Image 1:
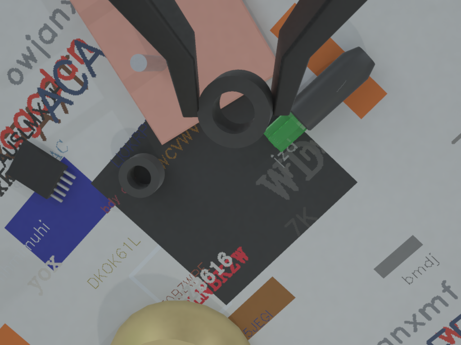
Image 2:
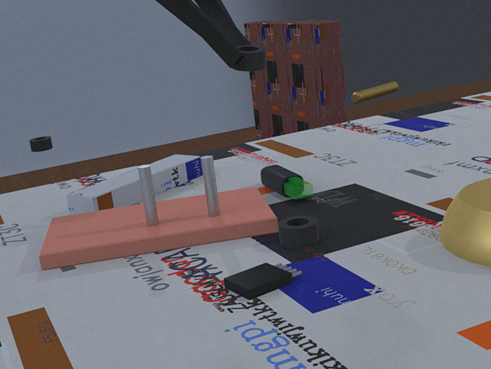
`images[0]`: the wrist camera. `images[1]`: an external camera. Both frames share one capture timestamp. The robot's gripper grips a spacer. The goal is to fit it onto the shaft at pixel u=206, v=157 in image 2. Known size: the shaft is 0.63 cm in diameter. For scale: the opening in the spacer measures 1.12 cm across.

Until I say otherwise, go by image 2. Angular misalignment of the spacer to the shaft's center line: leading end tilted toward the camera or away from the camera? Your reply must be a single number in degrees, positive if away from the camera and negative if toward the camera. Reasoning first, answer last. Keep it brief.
If it were straight, the spacer would be seen about 84° from end-on
It's seen about 76° from end-on
Its tail end leans 84 - 76 = 8° toward the camera, so its leading end points away from the camera
Final answer: +8
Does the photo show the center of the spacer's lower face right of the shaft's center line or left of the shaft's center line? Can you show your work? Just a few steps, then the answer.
Leading end at [248, 67], shaft at [206, 157]
Gap along the axis ≈ 39.6 mm
Pushed straight on, it lands at [256, 138]
Its miss has a component of 51.4 px right
Scale that way ≈ 1.87 px/mm
Offset = 51.4 / 1.87 = 27.5 mm
Final answer: right
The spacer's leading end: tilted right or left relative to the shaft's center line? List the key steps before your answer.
Leading end at [248, 67]
10 mm back along its center line: [248, 48]
If it were straight, that would be at [246, 48]
The difference has a component of 1.9 px right
At about 1.86 px/mm, that's 1.9 / 1.86 = 1.0 mm
Its tail end leans asin(1.0 / 10) = 6° that way, so its leading end points left
Final answer: left
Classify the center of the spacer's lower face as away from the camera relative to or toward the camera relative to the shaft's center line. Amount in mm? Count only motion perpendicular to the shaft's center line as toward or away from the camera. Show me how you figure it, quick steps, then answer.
Image 2: leading end at [248, 67], shaft at [206, 157]
Image 1: leading end at [239, 104], shaft at [138, 62]
Let g be the gap along the axis, d the offset away from image 2's camera, and s the offset to the right in image 2
s ≈ 27.5 mm
In image 2 it looks 45.3 mm out along the axis: 0.97 g + 0.22 d - 0.01 s = 45.3
In image 1 it looks -27.3 mm out along the axis: 0.29 g - 0.85 d - 0.43 s = -27.3
Solving: g = 39.8 mm, d = 31.8 mm
Final answer: 31.8 mm away
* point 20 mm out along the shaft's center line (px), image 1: [120, 62]
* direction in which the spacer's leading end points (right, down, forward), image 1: [0.18, -0.37, 0.91]
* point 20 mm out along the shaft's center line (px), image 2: [201, 118]
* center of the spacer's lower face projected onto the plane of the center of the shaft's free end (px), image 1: [248, 95]
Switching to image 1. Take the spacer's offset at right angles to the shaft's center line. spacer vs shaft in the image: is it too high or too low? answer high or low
low
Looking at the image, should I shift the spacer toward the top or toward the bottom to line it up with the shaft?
Shift it toward the top of the image.
